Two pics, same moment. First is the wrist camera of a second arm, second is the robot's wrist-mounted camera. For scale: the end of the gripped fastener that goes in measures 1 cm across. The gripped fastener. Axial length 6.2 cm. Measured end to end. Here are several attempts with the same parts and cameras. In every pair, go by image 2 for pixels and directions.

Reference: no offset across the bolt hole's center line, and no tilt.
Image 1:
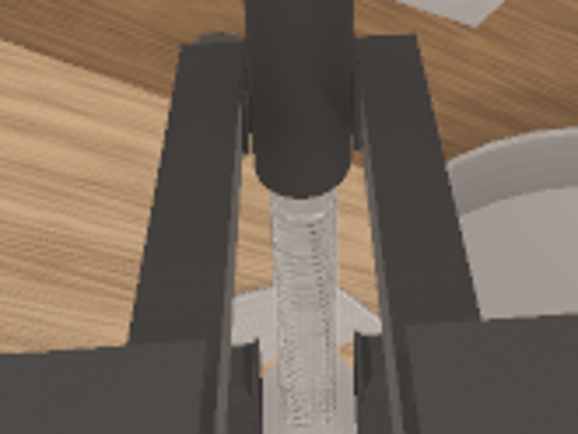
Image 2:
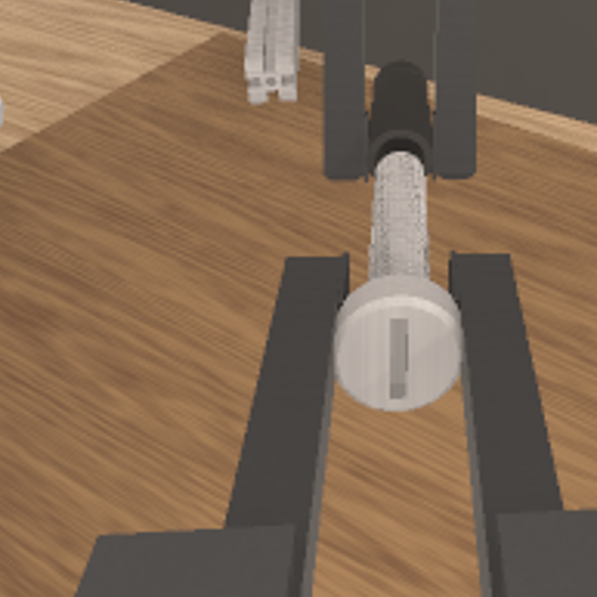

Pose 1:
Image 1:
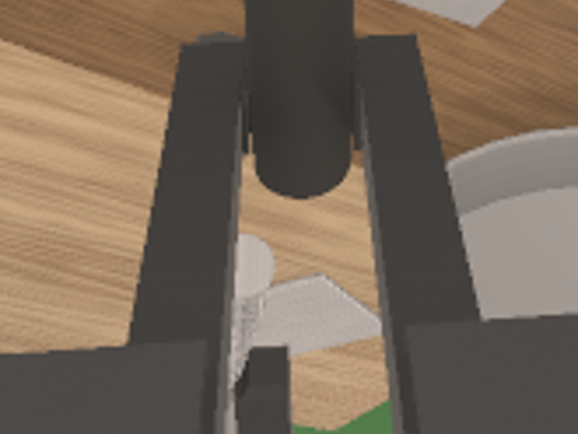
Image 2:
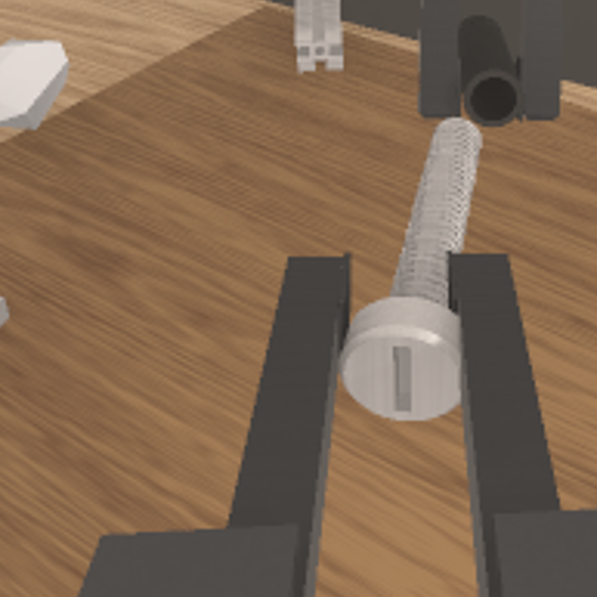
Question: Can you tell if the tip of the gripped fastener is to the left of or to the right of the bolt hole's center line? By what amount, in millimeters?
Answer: Left, 9.0 mm

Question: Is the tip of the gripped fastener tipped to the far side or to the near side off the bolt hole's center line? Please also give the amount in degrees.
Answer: Near side, 9.3°

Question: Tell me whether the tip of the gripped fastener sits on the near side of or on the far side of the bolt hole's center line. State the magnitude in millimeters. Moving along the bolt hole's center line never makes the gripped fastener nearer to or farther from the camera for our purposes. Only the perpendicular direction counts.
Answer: Near side, 2.1 mm
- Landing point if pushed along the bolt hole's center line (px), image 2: [452, 98]
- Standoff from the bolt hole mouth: 22.2 mm

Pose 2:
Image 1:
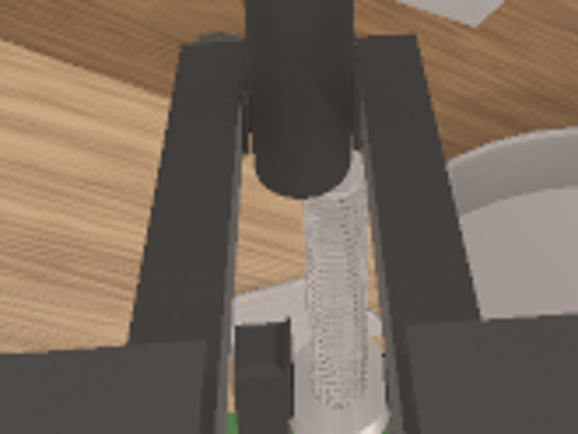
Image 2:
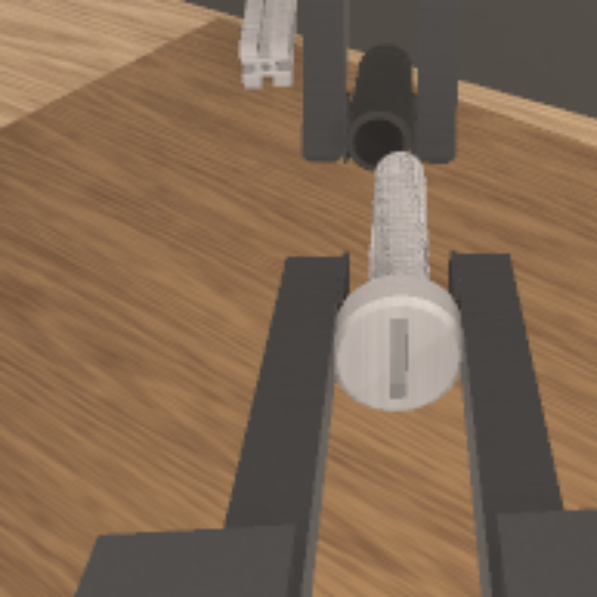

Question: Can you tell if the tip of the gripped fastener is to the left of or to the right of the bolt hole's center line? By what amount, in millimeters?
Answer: Right, 4.8 mm

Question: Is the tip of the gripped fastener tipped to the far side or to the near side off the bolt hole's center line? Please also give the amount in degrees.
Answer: Far side, 0.4°

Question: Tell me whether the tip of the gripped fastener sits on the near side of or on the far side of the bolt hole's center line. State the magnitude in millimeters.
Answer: Far side, 3.7 mm
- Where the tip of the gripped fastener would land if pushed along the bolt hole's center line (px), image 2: [400, 160]
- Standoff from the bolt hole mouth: 6.5 mm
